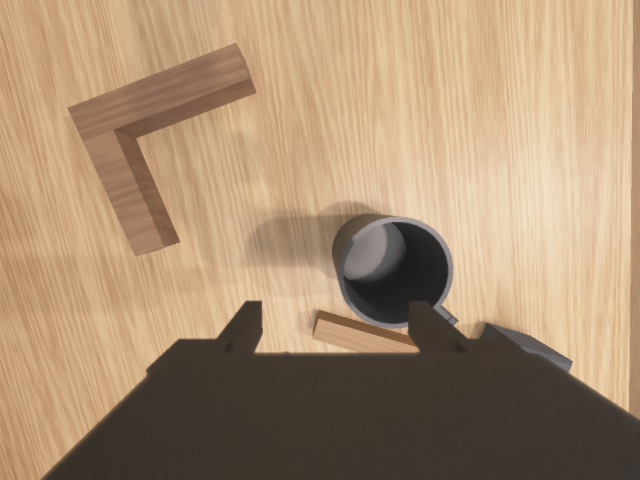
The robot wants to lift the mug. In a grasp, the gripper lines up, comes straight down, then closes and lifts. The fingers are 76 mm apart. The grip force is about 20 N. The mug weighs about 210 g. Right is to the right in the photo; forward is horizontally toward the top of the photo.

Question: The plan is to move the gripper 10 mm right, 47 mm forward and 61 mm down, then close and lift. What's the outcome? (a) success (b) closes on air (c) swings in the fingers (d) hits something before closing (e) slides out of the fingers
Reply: d

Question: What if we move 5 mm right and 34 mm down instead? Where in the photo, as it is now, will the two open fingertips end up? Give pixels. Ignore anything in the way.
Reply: (281, 293) and (397, 294)

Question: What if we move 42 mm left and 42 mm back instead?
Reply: (188, 389) and (328, 389)

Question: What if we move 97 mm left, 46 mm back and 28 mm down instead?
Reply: (127, 364) and (242, 364)

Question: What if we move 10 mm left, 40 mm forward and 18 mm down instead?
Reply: (250, 237) and (382, 237)

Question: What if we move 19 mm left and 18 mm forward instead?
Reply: (224, 282) and (372, 282)

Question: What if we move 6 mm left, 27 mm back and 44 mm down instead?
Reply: (269, 325) and (375, 325)

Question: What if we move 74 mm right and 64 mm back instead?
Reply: (399, 424) and (535, 424)
